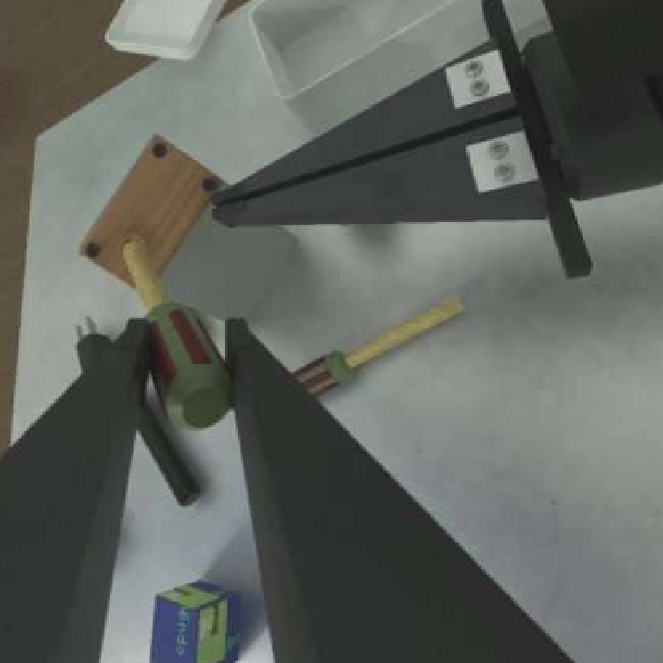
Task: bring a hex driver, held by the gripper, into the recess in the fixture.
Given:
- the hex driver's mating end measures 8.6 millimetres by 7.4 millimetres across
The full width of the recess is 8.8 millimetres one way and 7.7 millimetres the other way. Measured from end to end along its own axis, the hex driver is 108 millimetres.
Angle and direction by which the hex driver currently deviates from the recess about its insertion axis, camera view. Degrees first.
22° counterclockwise
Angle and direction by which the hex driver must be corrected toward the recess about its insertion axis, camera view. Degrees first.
22° clockwise
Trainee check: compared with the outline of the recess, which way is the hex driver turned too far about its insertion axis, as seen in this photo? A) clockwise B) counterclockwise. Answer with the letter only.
B
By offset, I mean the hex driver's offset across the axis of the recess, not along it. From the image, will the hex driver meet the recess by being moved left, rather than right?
Yes
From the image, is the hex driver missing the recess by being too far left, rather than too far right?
No
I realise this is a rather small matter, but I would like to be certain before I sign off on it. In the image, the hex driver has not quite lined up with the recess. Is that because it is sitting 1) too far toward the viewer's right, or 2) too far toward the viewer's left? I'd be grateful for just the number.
1
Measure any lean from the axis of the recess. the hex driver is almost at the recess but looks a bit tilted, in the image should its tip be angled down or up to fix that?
its tip should be angled down.
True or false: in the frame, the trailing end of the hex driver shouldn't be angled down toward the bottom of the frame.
True
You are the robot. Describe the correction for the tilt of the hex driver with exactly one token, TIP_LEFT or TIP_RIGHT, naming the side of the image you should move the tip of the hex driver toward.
TIP_RIGHT
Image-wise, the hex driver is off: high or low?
High
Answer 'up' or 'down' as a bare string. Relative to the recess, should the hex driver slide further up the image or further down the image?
down
